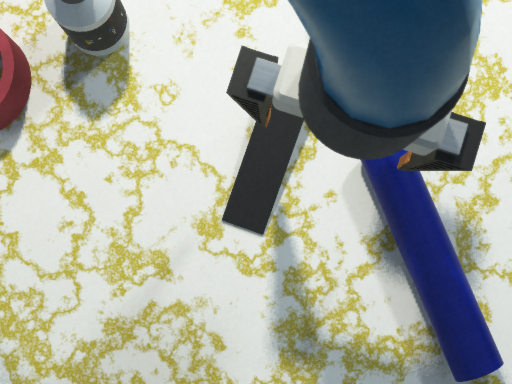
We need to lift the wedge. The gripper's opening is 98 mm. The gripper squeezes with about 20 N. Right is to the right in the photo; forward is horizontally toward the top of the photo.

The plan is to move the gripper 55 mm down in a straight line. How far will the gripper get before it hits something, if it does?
About 47 mm
